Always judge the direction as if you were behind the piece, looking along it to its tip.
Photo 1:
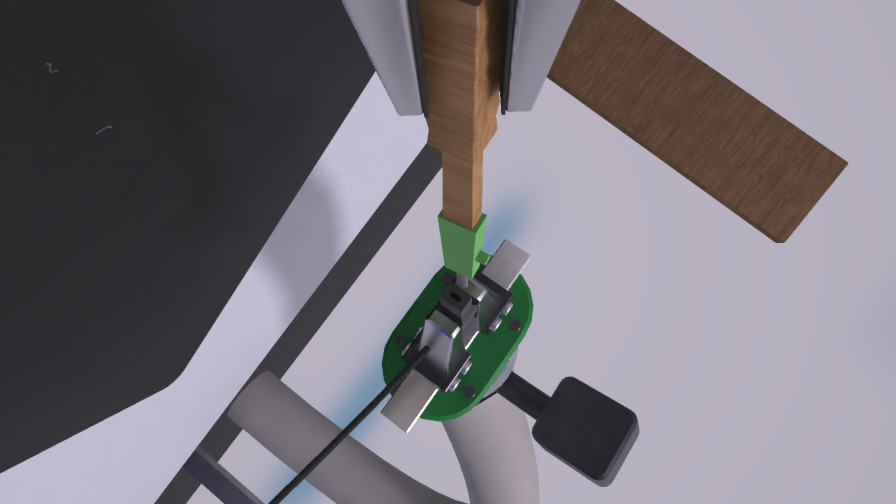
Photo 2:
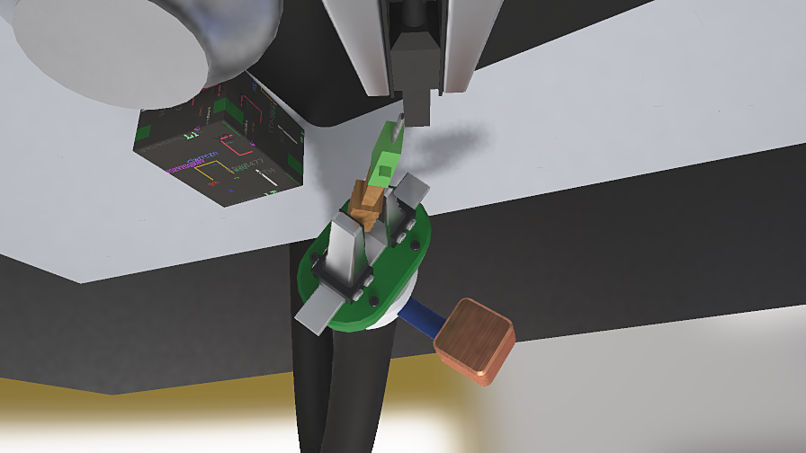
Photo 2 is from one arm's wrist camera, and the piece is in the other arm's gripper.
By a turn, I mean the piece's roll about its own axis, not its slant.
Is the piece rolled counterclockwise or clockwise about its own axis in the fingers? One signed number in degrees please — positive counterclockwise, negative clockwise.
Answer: -30
